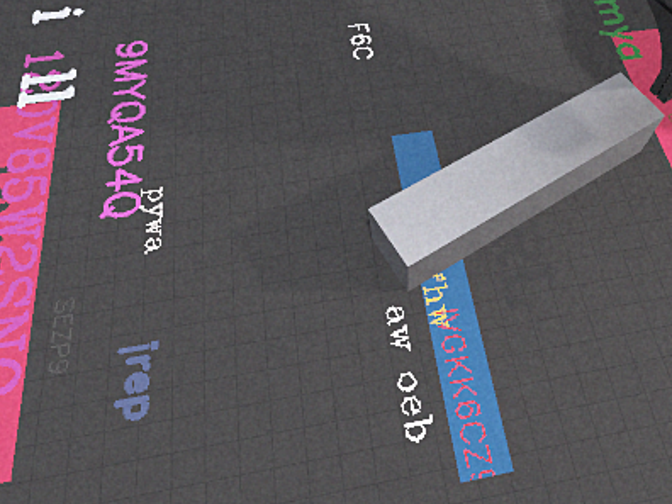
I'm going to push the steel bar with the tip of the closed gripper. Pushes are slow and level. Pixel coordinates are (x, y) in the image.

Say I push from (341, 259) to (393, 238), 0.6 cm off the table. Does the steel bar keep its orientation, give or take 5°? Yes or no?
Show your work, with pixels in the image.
In the image, it goes mostly right.
The center of mass is at (519, 177). Projected to the push's height, it's at (516, 185).
The push's line passes through the center of mass.
Pushing right, through the center of mass, slides it with almost no turn.
Answer: Yes
